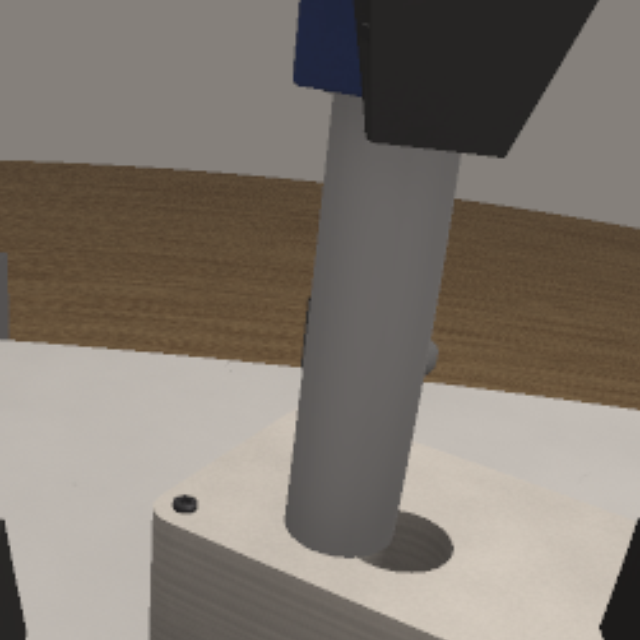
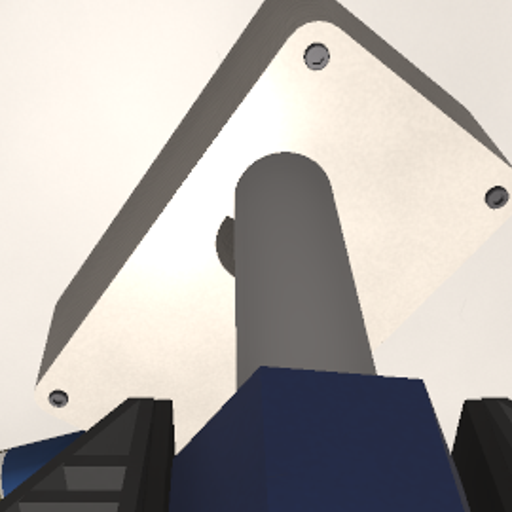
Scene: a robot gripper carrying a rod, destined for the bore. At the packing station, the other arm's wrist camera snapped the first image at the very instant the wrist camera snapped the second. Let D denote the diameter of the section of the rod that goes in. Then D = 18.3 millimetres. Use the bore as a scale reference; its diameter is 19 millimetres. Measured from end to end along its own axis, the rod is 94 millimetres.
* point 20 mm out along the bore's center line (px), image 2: (273, 299)
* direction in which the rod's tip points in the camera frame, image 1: [-0.07, 0.84, 0.54]
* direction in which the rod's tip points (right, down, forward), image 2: [0.00, -0.62, 0.78]
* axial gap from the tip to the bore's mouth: 0.5 mm
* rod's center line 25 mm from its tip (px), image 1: (360, 389)
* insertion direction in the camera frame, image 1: [-0.07, 0.86, 0.51]
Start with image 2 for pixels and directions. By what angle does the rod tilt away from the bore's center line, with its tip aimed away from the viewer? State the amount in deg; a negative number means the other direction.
0
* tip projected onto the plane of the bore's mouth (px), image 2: (282, 198)
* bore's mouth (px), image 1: (397, 539)
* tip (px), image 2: (283, 199)
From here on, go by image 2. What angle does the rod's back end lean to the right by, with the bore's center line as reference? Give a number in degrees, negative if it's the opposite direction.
-2
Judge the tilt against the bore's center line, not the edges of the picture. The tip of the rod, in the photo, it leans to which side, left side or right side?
right
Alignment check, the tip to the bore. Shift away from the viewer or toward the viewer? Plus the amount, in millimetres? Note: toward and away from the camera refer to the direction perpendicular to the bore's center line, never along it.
8.6 mm away
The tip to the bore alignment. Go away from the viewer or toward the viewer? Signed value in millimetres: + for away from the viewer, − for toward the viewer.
8.6
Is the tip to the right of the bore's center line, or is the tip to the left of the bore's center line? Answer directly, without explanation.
right
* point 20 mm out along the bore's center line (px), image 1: (417, 431)
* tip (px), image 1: (339, 524)
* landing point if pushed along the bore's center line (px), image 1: (338, 527)
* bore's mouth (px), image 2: (264, 243)
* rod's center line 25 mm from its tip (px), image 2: (291, 268)
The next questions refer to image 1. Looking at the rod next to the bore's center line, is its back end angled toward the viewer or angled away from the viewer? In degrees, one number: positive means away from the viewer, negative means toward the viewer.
-2
